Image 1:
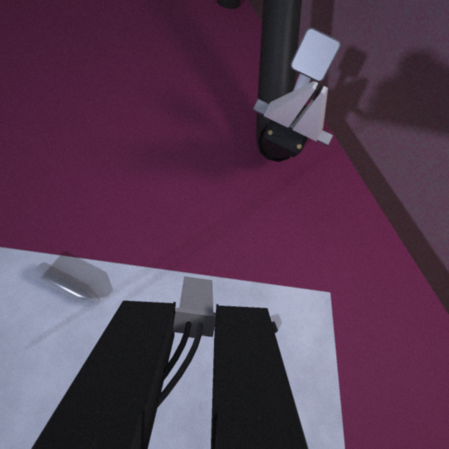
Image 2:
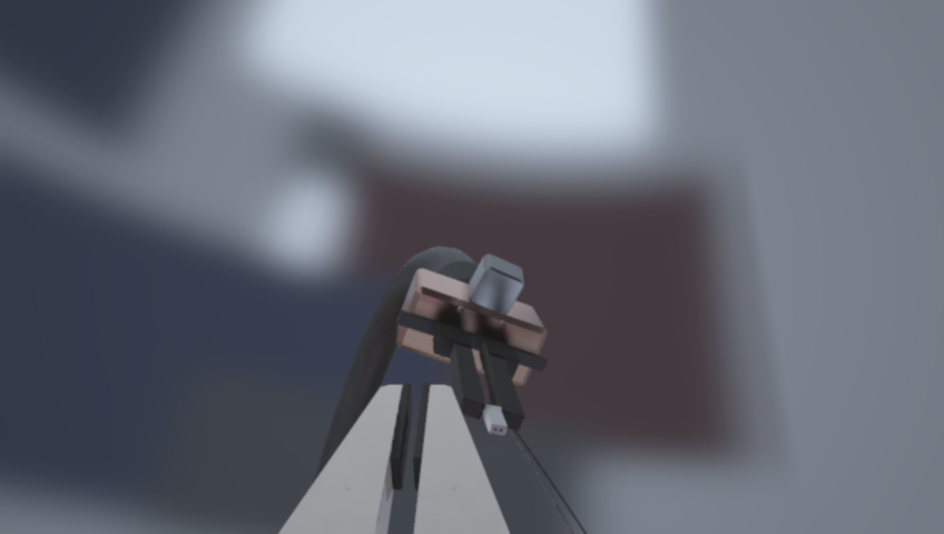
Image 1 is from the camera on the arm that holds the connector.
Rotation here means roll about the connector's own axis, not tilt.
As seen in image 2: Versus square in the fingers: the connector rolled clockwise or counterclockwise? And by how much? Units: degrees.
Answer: 6° counterclockwise
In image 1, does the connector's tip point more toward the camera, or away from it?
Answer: Away
